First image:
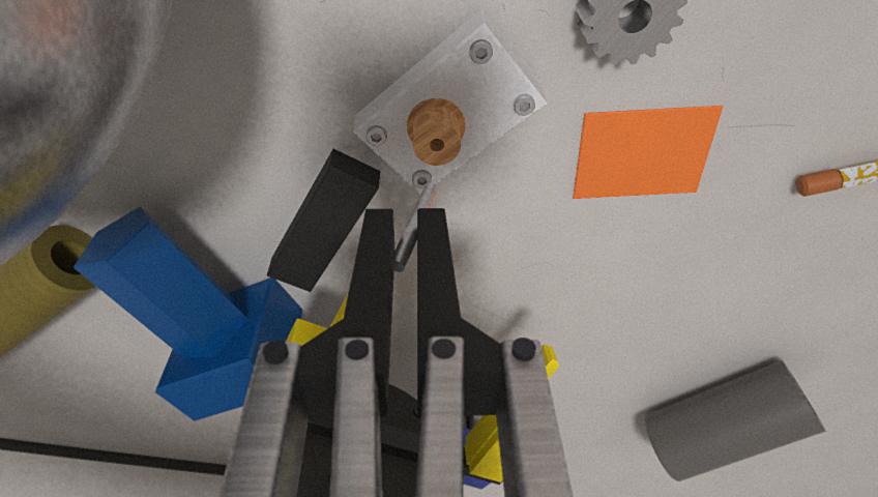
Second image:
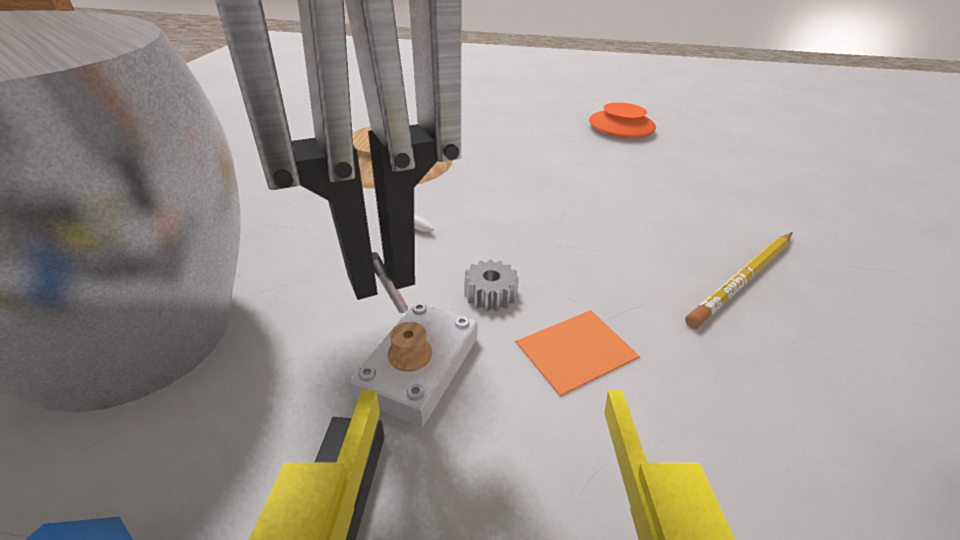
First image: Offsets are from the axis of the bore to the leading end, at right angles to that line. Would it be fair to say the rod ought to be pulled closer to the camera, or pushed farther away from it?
pulled

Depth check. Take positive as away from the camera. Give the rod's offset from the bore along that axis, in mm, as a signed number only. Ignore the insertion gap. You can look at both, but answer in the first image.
+3.5

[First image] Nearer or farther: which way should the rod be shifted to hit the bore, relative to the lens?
Nearer

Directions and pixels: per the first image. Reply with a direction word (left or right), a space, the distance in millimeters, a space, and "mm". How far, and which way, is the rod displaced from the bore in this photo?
left 2.2 mm

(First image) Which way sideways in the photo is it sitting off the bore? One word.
left

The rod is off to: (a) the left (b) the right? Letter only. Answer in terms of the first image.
a

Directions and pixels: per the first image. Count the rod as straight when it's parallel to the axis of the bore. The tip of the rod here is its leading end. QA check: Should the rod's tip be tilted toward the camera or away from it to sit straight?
The tip should be tilted 4° away from the camera.

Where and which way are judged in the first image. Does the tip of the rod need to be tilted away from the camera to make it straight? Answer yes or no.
yes

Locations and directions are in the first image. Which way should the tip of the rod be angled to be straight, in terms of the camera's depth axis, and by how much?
Away from the camera, 4°

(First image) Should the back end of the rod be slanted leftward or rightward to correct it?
It should be slanted rightward.

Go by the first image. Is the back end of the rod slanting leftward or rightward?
It slants leftward.
